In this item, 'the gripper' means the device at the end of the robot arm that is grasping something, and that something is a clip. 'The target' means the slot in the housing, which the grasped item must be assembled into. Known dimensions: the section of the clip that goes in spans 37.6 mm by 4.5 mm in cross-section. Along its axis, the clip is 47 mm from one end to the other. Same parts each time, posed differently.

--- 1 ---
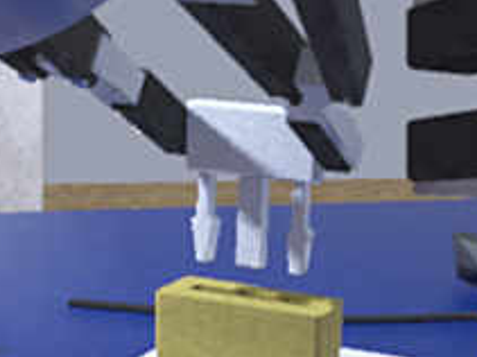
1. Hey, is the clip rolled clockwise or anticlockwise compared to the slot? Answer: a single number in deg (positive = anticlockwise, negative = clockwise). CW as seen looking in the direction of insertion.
0
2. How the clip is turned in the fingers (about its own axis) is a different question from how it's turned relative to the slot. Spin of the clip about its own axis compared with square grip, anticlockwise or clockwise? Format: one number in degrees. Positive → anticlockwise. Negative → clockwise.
0
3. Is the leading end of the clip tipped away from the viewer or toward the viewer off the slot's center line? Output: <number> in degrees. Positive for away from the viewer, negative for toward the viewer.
0
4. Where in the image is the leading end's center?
(251, 265)
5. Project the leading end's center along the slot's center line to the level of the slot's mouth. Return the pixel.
(250, 295)
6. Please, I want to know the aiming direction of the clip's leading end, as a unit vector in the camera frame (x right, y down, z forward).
[-0.06, 0.98, 0.20]

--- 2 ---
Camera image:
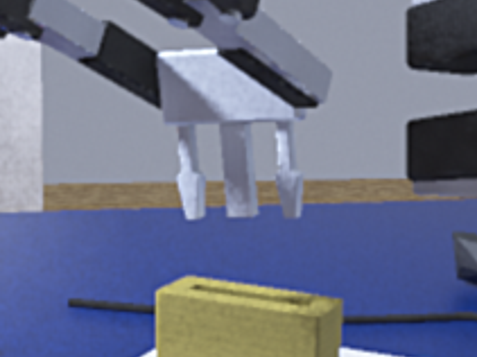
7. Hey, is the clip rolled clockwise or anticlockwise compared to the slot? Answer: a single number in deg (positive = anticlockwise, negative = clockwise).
2
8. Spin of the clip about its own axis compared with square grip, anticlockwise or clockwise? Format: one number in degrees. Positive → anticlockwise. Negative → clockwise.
17
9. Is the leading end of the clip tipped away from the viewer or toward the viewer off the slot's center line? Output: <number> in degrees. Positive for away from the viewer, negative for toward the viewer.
-2
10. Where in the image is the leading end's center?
(243, 217)
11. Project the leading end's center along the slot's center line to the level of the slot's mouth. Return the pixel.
(240, 302)
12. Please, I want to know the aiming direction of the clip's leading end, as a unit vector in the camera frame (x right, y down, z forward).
[0.06, 0.98, 0.19]

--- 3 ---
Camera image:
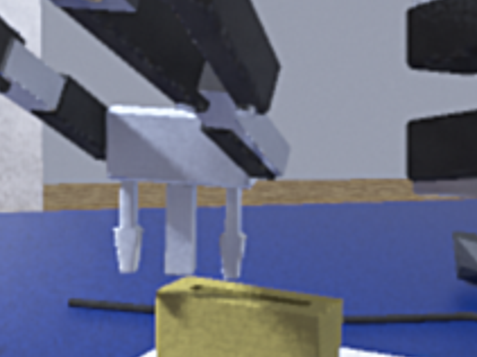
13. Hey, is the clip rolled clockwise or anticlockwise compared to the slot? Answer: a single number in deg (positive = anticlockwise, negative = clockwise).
15
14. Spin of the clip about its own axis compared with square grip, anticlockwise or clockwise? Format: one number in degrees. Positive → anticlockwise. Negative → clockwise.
16
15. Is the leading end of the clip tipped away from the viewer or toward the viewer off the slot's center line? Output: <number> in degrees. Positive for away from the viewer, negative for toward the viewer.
0
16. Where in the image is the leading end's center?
(180, 273)
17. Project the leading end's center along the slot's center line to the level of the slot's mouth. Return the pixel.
(179, 295)
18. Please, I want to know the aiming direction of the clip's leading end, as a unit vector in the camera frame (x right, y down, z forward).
[-0.06, 0.98, 0.20]

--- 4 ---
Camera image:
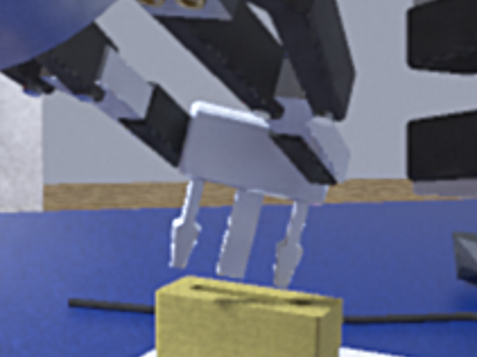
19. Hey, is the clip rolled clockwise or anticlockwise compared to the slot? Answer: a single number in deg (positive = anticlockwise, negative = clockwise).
28
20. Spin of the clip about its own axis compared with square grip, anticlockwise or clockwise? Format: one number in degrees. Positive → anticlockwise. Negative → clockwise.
28
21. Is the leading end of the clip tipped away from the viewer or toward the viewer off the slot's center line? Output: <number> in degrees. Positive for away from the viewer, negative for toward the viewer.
6
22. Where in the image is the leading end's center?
(229, 275)
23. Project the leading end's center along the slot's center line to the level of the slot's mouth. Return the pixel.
(229, 298)
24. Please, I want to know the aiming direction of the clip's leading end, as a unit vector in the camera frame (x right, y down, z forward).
[-0.28, 0.93, 0.26]

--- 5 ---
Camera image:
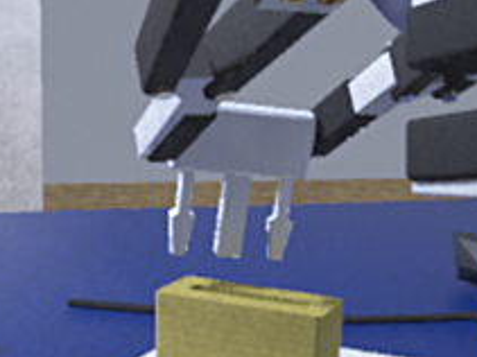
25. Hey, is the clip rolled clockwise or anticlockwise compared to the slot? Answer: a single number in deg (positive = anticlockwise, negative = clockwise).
37
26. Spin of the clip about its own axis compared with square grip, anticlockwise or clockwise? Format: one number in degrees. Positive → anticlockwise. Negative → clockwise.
-15
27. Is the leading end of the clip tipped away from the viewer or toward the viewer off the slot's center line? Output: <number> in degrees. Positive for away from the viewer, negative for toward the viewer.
8
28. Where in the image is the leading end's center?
(226, 254)
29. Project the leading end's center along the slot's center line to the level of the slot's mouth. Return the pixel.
(226, 281)
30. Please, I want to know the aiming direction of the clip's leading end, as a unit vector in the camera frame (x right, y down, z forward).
[-0.19, 0.93, 0.30]

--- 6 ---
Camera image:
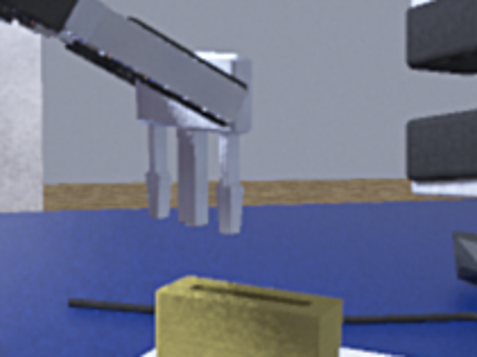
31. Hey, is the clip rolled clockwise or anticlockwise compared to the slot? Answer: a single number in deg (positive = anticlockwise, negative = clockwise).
-21
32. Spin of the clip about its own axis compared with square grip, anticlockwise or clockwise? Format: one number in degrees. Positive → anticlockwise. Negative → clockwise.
22
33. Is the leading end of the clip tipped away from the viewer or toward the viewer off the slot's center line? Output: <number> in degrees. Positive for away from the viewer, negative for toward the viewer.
-1
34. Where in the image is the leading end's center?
(193, 224)
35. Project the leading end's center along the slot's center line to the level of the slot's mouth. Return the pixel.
(191, 304)
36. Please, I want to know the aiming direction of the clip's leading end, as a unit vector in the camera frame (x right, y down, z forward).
[-0.03, 0.98, 0.19]

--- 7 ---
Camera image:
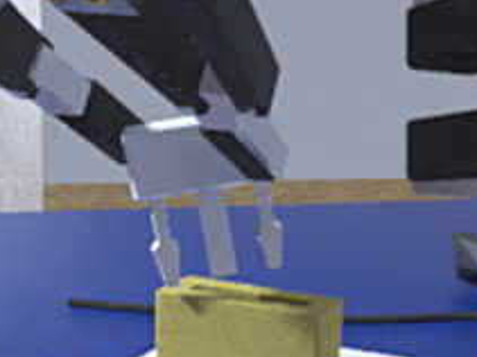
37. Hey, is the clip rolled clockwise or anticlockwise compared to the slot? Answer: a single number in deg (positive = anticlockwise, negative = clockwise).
30
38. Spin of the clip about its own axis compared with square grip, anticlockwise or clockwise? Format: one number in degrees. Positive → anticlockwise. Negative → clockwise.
31
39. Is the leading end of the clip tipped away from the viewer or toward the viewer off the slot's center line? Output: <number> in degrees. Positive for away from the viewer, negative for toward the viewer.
4
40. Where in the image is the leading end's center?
(224, 275)
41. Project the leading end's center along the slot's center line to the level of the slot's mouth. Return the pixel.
(224, 295)
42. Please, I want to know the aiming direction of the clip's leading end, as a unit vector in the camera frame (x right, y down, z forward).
[0.11, 0.95, 0.30]

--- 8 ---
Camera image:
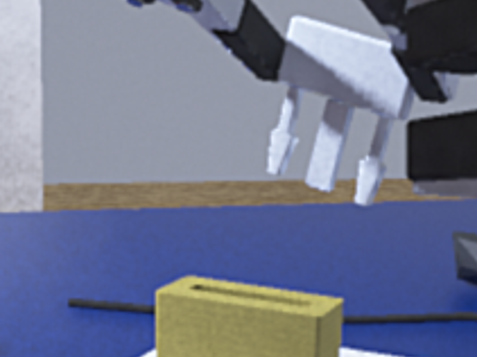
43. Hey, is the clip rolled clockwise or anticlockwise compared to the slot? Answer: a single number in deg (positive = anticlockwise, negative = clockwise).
-3
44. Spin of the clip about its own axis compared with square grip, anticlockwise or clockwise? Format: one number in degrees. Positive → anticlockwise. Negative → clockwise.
0
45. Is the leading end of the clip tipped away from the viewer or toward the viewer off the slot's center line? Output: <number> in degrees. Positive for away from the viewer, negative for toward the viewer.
3
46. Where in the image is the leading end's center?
(319, 187)
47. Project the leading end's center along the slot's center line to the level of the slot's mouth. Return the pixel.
(314, 288)
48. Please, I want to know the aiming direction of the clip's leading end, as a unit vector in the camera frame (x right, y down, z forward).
[-0.26, 0.94, 0.22]
